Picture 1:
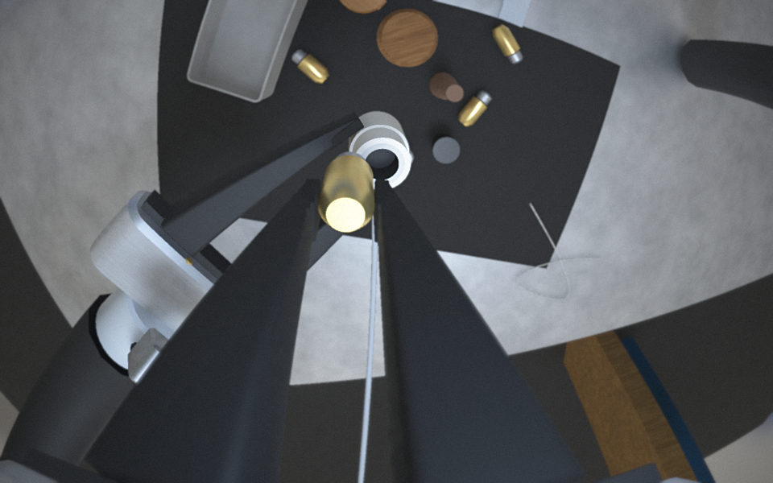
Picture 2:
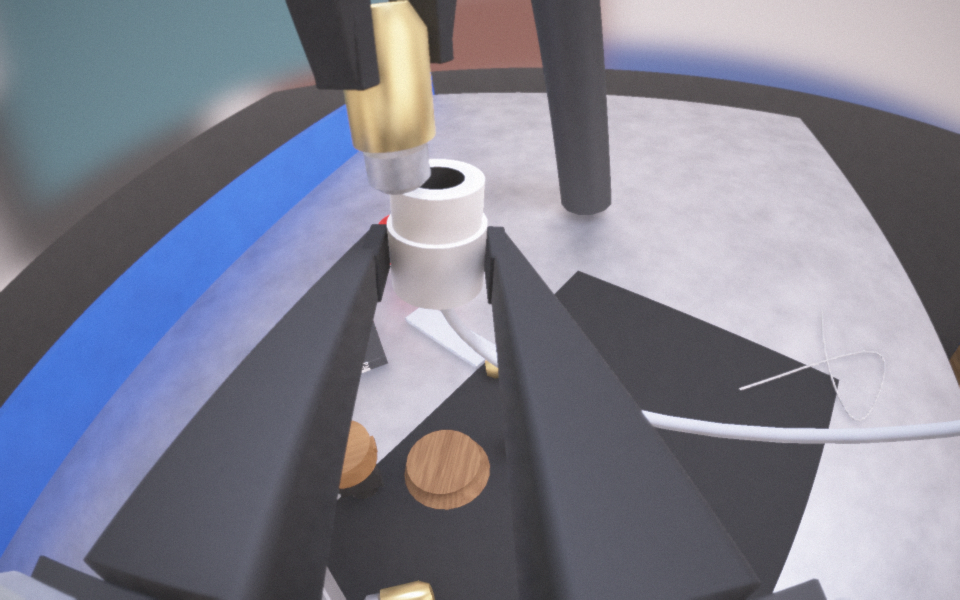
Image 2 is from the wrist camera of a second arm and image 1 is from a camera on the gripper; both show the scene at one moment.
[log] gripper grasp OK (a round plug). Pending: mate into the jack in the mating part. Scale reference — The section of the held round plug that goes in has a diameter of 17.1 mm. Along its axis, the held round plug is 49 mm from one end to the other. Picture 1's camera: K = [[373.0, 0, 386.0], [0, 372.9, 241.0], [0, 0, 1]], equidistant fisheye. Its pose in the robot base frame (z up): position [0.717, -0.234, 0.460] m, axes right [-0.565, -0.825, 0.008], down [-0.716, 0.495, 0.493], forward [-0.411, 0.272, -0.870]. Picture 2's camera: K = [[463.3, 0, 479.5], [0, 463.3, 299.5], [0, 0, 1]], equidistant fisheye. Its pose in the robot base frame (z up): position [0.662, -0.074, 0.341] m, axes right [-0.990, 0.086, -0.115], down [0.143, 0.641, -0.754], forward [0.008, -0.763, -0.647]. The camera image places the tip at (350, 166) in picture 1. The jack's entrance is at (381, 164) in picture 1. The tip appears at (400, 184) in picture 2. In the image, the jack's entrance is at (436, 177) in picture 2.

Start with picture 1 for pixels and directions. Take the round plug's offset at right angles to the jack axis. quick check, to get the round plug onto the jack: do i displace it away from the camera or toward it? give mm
away from the camera, 3 mm
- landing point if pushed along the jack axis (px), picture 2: (401, 196)
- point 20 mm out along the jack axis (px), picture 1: (385, 183)
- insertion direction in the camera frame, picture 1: [-0.10, -0.60, 0.79]
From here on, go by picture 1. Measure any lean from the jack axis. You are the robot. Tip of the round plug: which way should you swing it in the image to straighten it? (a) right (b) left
b
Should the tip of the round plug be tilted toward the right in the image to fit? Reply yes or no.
no
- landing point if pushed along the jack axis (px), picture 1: (350, 163)
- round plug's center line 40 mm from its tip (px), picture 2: (381, 39)
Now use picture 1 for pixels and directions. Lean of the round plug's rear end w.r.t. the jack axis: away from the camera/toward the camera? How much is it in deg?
toward, 4 deg
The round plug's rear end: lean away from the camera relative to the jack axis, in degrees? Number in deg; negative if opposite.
-4
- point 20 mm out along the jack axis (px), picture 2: (436, 114)
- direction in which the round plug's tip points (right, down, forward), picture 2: [0.04, 0.76, 0.64]
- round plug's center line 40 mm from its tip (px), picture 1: (346, 204)
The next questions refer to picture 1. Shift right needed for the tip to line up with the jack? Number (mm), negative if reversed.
15
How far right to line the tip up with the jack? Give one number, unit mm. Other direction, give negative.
15
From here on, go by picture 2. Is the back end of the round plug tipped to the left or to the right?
left
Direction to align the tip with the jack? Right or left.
right
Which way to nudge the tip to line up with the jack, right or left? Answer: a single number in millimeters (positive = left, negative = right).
-10
